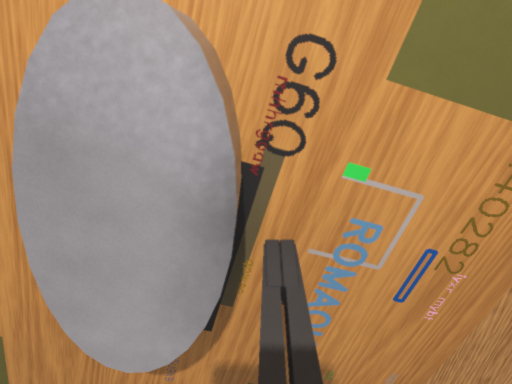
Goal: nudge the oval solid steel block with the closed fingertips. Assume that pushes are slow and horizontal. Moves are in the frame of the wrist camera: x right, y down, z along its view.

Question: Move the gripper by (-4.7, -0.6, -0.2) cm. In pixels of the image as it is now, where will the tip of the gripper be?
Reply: (170, 237)

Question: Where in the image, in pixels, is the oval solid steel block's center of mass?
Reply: (142, 219)

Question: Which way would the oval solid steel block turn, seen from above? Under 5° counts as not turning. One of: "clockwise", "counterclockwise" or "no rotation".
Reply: no rotation

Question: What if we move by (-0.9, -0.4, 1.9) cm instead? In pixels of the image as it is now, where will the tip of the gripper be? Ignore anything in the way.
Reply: (258, 234)

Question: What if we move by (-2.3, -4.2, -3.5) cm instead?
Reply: (214, 137)

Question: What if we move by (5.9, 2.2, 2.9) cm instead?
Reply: (384, 279)

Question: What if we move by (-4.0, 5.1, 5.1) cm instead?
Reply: (207, 315)

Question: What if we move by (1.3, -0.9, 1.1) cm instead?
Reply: (304, 225)
